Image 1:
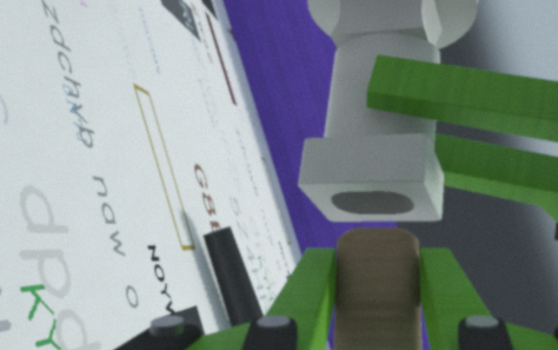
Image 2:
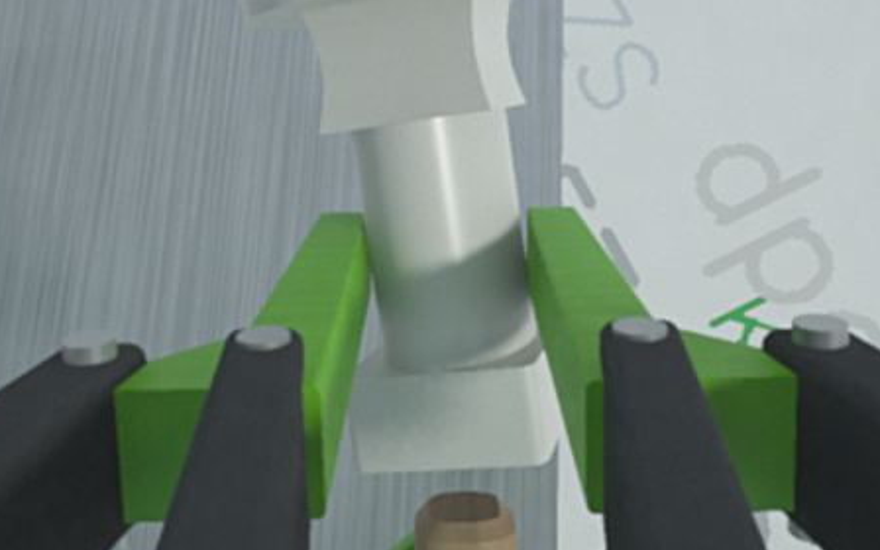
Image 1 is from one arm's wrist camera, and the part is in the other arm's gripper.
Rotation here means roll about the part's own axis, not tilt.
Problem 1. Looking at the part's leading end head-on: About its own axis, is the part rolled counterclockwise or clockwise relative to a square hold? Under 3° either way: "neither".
Counterclockwise
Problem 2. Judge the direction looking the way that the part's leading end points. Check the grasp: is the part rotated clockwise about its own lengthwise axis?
Yes
